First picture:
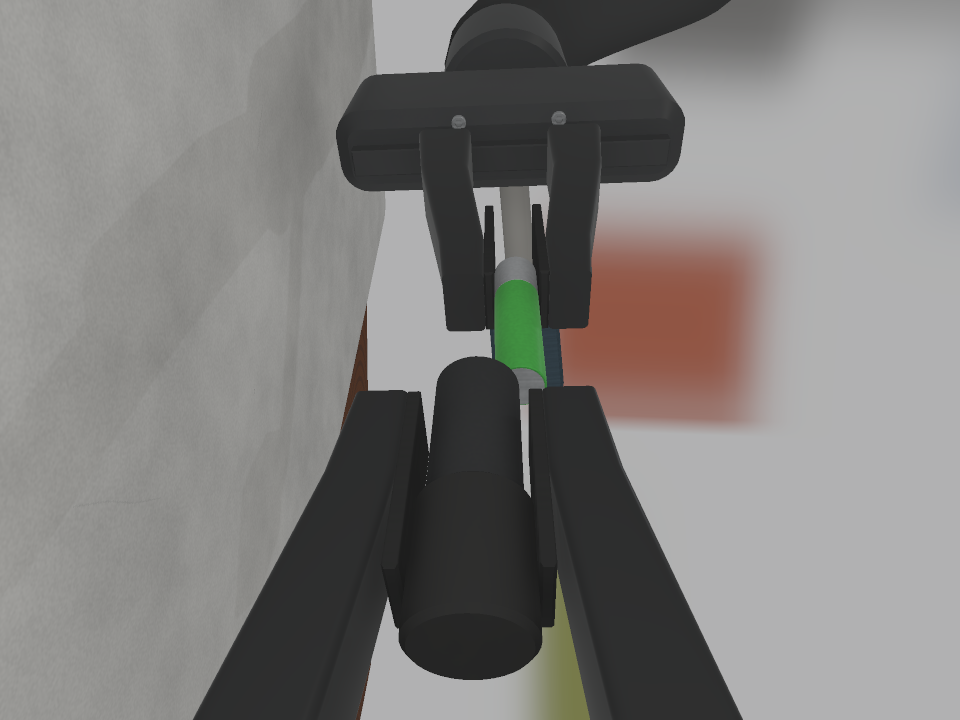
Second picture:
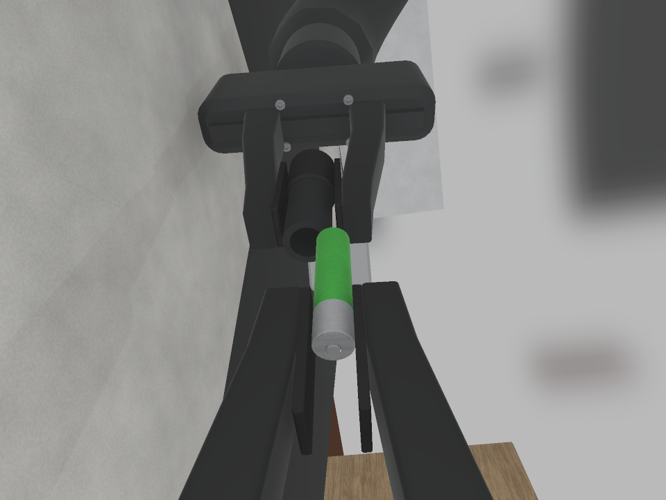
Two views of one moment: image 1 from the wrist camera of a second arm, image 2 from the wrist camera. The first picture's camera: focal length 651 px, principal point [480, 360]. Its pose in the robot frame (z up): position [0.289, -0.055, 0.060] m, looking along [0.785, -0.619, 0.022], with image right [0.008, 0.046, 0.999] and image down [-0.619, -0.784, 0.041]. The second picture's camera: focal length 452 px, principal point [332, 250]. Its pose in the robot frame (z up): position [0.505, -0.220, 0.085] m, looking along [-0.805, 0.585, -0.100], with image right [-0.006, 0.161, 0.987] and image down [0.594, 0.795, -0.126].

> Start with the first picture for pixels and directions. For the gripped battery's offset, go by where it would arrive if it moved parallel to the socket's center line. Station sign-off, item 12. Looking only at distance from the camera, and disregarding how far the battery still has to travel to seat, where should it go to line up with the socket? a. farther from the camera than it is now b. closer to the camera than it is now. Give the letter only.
b

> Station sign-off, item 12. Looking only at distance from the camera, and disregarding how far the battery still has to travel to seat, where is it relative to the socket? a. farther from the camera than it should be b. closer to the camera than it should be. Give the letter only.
a

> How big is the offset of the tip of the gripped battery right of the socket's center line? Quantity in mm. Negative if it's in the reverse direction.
+9

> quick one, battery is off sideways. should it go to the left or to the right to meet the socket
to the left
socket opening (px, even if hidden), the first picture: [477, 388]
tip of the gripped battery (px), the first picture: [521, 387]
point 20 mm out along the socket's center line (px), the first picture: [479, 329]
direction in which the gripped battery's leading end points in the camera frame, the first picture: [-0.02, 0.62, -0.79]
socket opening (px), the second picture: [307, 242]
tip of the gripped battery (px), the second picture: [333, 240]
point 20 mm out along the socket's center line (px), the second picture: [304, 282]
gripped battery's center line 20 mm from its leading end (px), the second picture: [333, 281]
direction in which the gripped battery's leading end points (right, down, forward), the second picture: [0.00, -0.59, 0.81]
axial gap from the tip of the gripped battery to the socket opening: 3 mm
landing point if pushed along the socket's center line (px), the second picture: [333, 235]
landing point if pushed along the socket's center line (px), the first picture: [521, 395]

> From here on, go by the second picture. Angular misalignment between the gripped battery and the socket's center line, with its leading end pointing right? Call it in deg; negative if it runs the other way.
0
